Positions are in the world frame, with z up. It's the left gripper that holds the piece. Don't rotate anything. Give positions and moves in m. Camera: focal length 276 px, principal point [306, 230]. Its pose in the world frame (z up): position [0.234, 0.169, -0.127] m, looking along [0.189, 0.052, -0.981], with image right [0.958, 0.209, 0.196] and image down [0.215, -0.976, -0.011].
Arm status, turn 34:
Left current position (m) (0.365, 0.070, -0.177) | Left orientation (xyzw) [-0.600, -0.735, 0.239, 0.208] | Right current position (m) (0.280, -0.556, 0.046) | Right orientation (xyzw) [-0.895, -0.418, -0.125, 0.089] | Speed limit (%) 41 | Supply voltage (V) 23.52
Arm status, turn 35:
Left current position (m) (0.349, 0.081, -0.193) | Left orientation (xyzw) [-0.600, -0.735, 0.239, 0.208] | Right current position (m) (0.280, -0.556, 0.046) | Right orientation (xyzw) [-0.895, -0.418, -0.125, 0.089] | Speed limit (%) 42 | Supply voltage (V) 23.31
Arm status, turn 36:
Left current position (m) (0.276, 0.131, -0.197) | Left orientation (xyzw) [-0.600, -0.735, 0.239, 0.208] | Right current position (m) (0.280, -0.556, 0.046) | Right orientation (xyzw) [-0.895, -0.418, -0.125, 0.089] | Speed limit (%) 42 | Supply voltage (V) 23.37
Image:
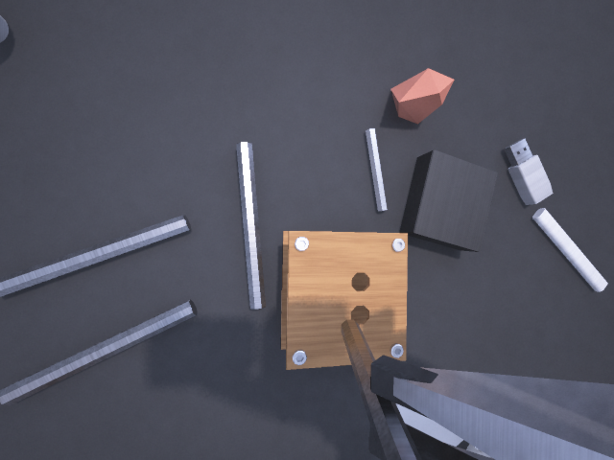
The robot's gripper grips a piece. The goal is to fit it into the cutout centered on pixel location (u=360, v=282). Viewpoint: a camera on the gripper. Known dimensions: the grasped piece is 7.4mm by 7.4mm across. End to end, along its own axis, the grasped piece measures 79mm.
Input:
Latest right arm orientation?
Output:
[-0.895, -0.418, -0.125, 0.089]

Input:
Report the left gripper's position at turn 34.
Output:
(0.365, 0.070, -0.177)

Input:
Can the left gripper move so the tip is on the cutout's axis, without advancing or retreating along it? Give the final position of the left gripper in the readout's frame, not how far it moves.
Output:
(0.280, 0.150, -0.197)

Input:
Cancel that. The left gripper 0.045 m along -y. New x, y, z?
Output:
(0.276, 0.086, -0.197)
